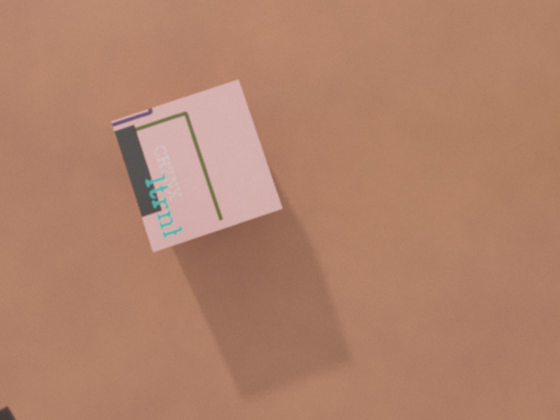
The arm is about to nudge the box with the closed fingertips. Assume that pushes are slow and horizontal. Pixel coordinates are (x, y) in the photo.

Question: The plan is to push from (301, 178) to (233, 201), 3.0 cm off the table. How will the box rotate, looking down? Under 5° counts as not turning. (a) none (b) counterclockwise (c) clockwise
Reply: c
